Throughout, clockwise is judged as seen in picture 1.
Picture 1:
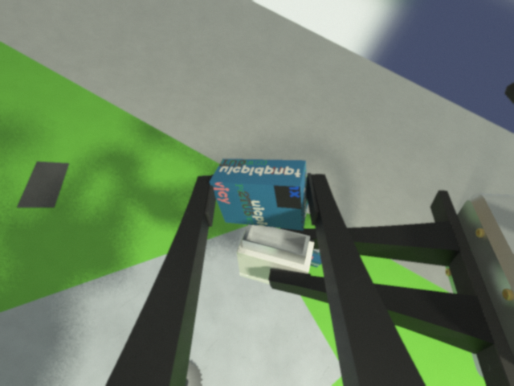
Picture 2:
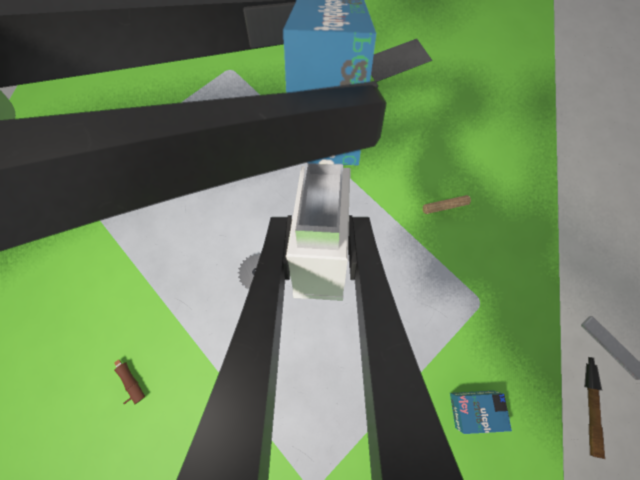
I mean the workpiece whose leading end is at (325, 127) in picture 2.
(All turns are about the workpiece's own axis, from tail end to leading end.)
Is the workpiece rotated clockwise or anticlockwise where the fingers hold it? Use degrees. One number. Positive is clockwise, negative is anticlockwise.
15
